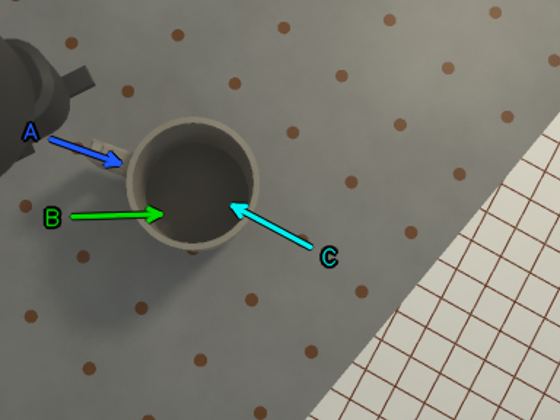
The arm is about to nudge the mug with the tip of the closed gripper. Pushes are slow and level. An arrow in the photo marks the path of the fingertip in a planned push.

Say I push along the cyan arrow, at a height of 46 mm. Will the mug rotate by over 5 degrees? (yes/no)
no
